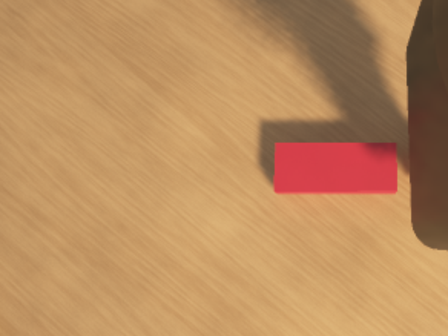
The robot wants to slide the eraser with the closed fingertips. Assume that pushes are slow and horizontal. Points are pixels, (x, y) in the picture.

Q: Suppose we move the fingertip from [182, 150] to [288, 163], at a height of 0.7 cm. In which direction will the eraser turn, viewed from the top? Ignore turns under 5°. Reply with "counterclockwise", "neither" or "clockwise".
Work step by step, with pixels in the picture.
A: In the picture, it goes mostly right.
The center of mass is at [336, 169].
The push's line passes through the center of mass.
Pushing right, through the center of mass, slides it with almost no turn.
Answer: neither
